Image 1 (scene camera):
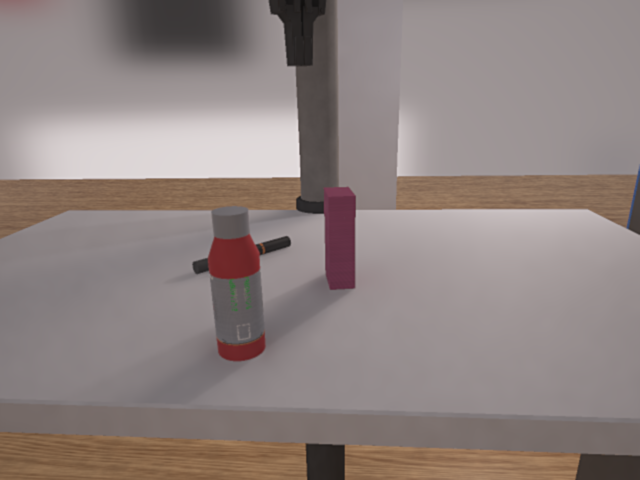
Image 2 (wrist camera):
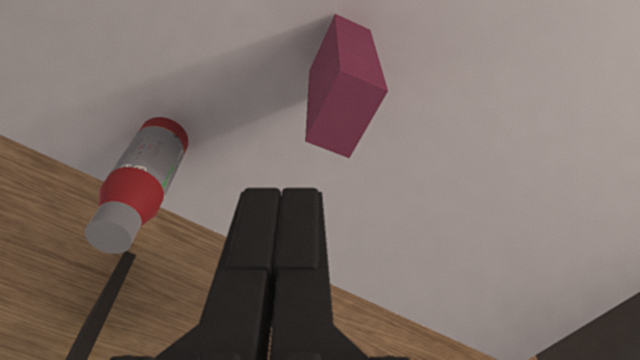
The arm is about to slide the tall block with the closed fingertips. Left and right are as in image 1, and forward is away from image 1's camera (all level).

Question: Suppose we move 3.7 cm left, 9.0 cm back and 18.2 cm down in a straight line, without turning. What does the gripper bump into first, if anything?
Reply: Nothing
